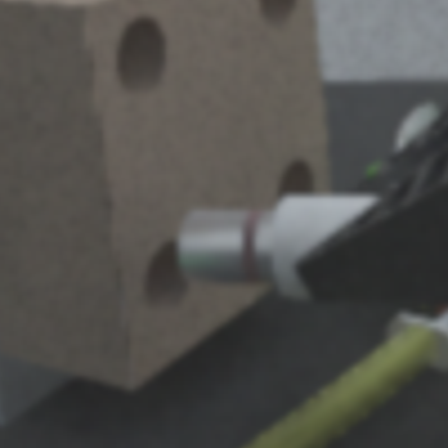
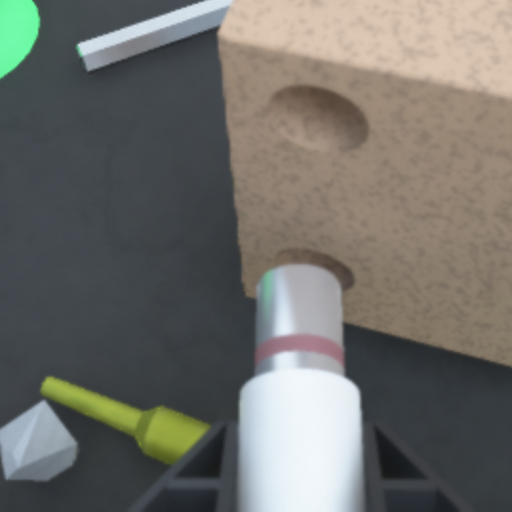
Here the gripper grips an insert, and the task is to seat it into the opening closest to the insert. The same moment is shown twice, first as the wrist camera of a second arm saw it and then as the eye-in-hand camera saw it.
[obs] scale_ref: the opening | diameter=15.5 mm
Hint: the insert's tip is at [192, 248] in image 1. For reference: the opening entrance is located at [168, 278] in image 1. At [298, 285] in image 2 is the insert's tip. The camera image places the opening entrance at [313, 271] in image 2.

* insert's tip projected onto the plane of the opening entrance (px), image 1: [161, 242]

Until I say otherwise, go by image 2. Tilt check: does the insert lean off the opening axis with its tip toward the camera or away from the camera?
away

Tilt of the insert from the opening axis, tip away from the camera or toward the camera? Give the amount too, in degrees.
away, 5.7 deg
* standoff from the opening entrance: 0.0075 m
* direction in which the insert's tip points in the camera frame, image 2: [0.01, -0.70, 0.71]
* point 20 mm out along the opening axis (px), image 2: [284, 374]

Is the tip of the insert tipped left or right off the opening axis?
left

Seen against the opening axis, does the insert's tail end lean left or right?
right

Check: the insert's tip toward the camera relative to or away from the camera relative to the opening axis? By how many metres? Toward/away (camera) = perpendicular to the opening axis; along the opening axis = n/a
toward, 0.0081 m
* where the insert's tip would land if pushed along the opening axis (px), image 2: [309, 247]
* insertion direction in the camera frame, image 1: [-0.78, -0.13, 0.61]
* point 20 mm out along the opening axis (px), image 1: [251, 296]
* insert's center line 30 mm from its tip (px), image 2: [300, 466]
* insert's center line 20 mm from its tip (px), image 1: [290, 247]

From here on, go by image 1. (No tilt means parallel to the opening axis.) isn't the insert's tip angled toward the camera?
yes

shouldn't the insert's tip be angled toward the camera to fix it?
no
